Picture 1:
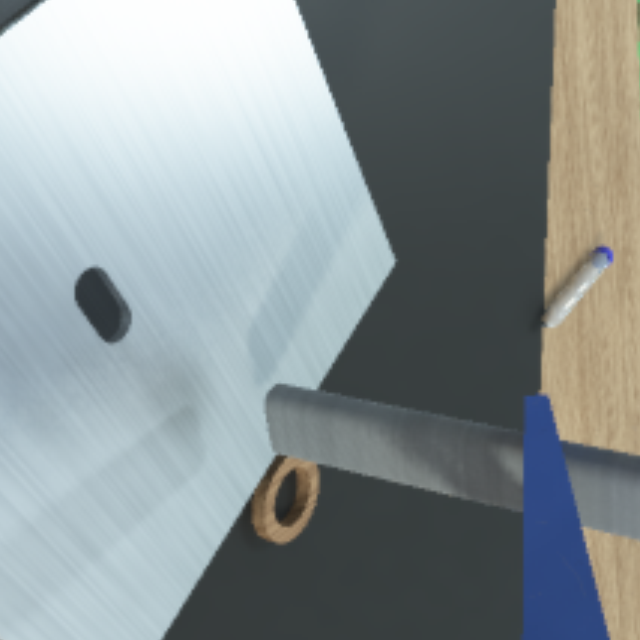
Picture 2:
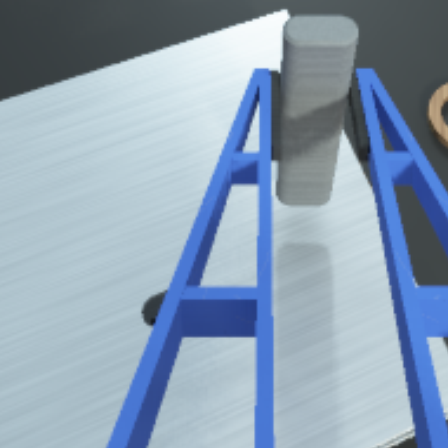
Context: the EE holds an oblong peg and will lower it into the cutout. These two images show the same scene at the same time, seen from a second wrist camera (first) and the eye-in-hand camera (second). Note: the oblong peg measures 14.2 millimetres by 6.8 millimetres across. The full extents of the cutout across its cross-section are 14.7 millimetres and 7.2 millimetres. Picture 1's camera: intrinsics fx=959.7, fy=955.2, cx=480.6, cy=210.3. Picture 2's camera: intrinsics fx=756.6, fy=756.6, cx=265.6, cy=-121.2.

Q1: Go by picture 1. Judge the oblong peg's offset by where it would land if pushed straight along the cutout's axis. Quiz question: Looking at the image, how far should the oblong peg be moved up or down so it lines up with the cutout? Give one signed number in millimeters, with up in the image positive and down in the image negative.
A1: +12.8 mm
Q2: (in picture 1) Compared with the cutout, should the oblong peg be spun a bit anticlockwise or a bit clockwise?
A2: anticlockwise
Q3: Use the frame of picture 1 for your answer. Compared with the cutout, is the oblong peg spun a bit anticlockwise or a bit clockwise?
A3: clockwise
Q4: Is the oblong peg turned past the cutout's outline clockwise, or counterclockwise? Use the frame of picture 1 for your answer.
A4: clockwise
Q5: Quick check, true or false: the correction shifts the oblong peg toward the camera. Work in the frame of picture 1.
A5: True
